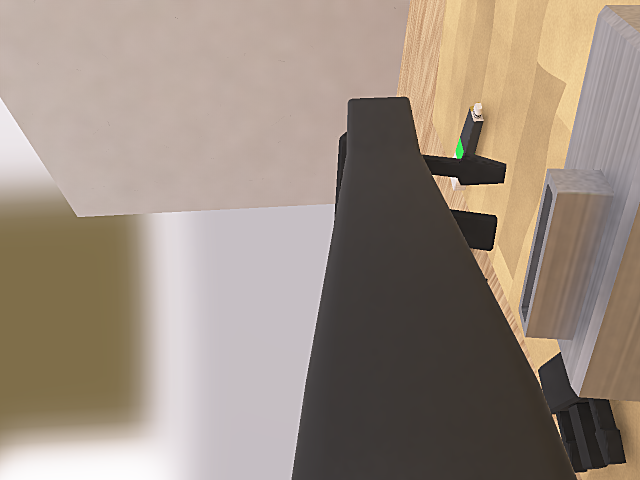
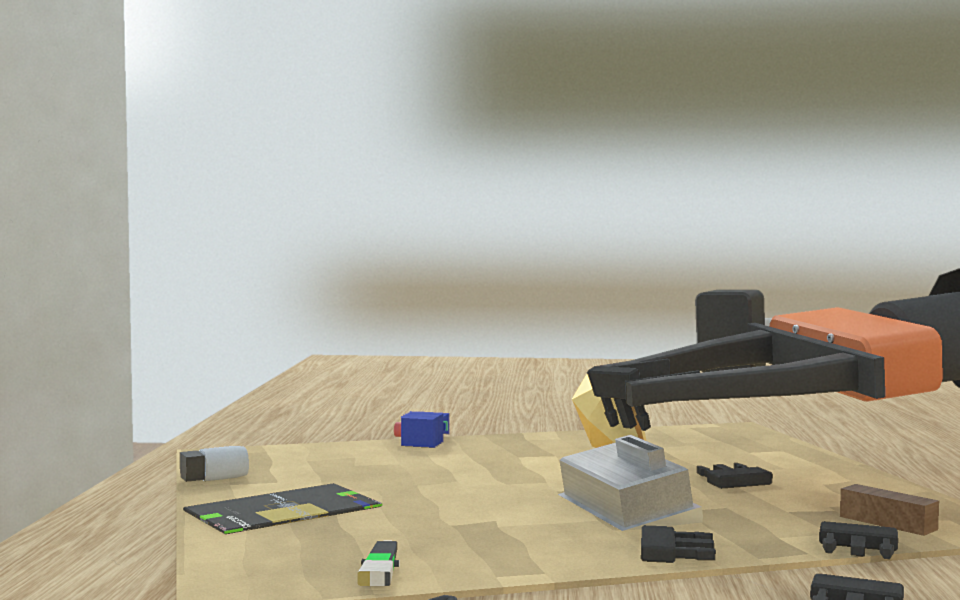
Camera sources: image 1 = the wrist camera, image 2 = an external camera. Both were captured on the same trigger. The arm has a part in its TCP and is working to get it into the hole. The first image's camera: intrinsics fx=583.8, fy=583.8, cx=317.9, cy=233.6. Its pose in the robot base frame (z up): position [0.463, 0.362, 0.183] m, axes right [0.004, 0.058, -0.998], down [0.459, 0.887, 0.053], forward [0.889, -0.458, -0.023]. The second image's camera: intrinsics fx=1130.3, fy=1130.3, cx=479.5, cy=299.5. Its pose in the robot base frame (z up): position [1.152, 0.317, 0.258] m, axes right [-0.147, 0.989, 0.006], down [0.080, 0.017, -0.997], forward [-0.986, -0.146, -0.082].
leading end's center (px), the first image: (495, 233)
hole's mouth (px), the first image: (535, 257)
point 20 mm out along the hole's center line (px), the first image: (434, 252)
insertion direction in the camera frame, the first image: [0.99, 0.05, -0.12]
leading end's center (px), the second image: (630, 427)
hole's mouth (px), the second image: (638, 443)
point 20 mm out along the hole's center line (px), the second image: (633, 406)
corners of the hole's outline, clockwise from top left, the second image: (620, 438), (628, 436), (658, 448), (649, 450)
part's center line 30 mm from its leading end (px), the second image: (613, 374)
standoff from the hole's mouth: 8.3 mm
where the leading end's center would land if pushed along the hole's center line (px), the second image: (632, 442)
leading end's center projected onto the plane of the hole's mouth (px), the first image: (538, 235)
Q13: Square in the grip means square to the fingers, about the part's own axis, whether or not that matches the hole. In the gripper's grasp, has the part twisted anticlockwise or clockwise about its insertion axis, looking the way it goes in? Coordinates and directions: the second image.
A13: Anticlockwise
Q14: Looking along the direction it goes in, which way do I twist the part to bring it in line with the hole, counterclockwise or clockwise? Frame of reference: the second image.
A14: Twist it 14° clockwise.
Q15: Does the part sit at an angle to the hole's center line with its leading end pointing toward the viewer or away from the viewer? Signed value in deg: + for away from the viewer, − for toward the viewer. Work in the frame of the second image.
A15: +4
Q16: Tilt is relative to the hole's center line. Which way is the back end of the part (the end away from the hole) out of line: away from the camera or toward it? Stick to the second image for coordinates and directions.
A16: Toward it
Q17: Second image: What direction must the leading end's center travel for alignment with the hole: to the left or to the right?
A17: right
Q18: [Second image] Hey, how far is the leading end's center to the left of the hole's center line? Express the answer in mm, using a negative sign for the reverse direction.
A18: +3.1
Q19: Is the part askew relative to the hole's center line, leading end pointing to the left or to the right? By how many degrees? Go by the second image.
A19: right, 9°
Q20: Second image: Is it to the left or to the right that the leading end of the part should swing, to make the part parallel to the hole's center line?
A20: left
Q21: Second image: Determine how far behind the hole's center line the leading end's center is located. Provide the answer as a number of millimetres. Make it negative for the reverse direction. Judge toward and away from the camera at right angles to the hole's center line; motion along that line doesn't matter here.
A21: +3.5
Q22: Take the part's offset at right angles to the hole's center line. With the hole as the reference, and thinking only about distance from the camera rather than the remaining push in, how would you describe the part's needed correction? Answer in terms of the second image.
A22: Closer to the camera
